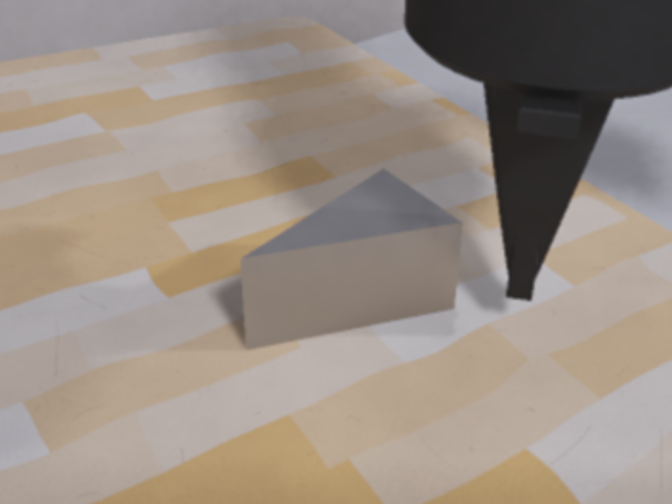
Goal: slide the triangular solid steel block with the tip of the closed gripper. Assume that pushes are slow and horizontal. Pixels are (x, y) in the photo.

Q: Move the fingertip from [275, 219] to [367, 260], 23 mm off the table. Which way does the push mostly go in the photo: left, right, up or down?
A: right

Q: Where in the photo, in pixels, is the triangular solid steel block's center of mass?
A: [365, 258]

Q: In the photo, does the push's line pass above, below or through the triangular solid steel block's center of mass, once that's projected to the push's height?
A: Below it

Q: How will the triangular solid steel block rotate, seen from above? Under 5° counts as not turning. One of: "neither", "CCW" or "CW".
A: CCW
